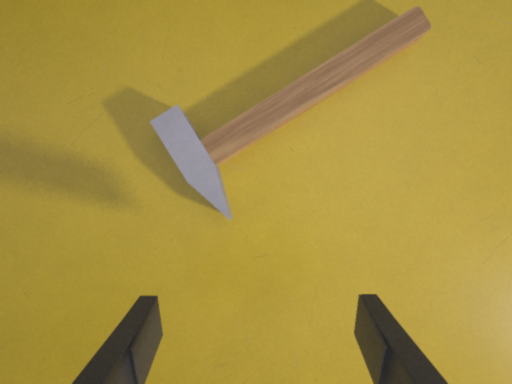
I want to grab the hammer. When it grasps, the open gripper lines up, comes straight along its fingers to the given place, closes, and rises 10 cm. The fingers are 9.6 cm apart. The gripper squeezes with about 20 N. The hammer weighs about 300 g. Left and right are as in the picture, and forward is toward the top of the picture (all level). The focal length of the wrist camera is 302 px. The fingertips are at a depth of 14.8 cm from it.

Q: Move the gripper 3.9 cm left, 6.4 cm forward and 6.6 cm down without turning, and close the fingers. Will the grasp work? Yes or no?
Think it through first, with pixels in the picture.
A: Open fingertips: [136, 187] and [270, 186]
Their height above the table: 1.4 cm
Way in: clear.
The fingers overlap it by 1.3 cm from their tips.
Width at the pads: 3.0 cm
Once gripped, the pads press on it about 10° from head-on.
Weight: about 300 g
Center of mass: [208, 149]
The pads can hold that.
Answer: Yes

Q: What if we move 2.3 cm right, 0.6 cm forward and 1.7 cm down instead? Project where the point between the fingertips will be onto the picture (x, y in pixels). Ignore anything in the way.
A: [299, 292]

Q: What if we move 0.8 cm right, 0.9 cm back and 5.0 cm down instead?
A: [269, 298]

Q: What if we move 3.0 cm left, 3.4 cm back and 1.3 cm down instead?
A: [201, 368]

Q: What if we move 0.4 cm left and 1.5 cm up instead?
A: [249, 328]

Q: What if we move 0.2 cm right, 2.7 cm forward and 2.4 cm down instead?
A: [260, 251]

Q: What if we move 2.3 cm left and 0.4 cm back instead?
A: [211, 322]

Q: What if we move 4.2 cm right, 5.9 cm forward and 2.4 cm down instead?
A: [331, 194]
